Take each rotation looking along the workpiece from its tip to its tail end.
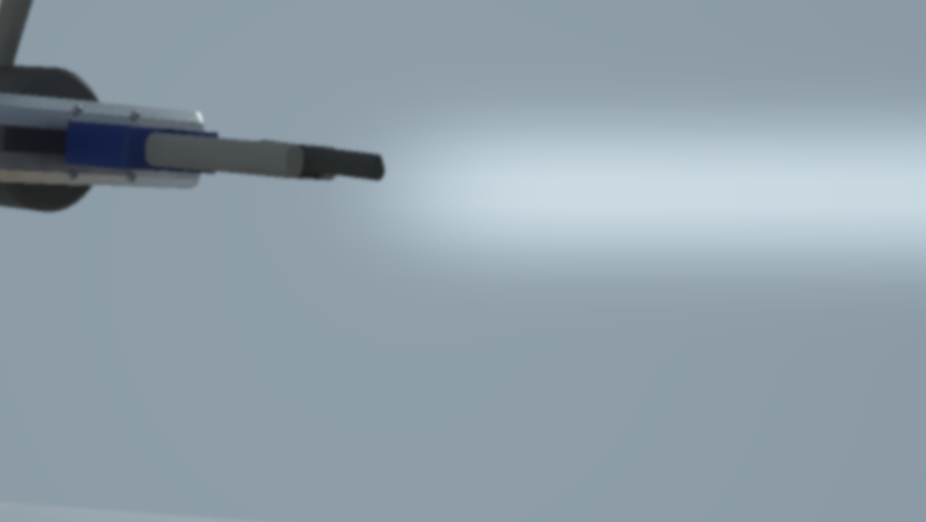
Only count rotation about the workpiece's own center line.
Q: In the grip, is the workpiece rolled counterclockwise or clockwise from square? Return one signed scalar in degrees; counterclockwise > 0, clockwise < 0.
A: 29
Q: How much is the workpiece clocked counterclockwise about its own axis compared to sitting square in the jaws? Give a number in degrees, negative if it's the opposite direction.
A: 29
